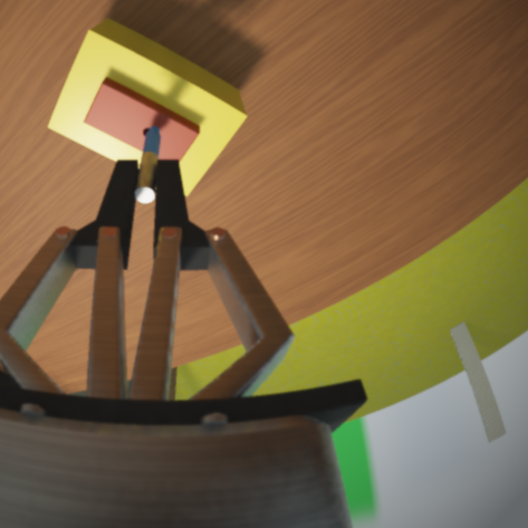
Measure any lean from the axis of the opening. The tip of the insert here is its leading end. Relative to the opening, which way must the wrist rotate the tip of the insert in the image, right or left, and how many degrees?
Right, 2 degrees
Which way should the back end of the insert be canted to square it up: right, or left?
It should be canted left.
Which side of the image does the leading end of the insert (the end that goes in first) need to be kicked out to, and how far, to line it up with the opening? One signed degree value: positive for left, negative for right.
-2°
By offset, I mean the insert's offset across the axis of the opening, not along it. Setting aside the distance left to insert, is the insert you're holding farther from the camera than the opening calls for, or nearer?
Nearer
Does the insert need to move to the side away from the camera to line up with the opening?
Yes
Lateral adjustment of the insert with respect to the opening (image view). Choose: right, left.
Left
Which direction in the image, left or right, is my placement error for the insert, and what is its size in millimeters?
Right, 2.9 mm
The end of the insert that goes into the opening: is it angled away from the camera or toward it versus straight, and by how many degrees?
Away from the camera, 2°
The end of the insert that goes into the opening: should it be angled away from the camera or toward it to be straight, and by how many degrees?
Toward the camera, 2°
